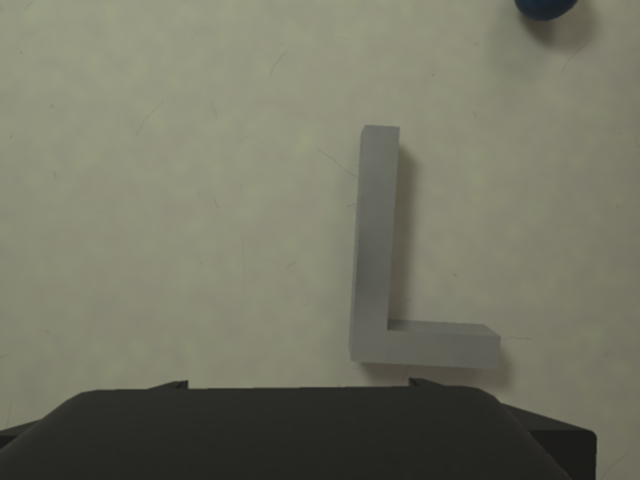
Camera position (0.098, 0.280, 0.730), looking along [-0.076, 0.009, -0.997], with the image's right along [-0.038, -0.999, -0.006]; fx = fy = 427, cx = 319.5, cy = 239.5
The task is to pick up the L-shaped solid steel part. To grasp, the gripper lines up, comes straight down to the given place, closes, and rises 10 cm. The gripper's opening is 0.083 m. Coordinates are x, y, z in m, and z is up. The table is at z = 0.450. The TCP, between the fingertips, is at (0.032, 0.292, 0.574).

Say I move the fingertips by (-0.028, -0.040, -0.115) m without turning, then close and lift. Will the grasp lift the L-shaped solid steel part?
No.

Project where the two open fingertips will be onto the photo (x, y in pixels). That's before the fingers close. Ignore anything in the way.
(307, 351) and (434, 350)

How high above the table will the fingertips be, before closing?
0.008 m
